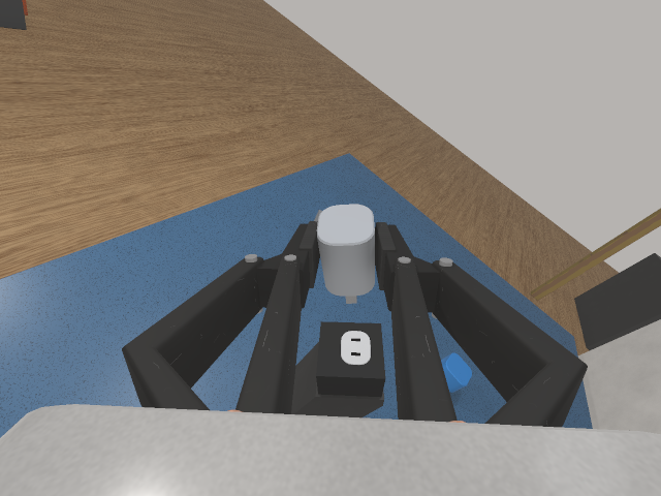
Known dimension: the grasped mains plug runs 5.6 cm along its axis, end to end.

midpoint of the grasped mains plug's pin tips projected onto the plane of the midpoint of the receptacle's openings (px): (349, 358)
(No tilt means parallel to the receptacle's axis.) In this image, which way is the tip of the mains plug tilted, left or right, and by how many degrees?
Right, 4 degrees
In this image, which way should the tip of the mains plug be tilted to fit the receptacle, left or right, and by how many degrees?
Left, 4 degrees
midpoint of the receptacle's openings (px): (355, 346)
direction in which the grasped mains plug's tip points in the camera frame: [0.10, 0.73, 0.67]
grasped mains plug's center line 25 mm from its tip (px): (349, 265)
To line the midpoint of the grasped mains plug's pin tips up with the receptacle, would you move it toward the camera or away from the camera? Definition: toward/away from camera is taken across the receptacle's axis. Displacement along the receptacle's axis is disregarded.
away
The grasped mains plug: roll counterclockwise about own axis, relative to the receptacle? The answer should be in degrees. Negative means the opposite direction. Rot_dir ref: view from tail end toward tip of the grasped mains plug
0
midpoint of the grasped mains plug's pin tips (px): (351, 294)
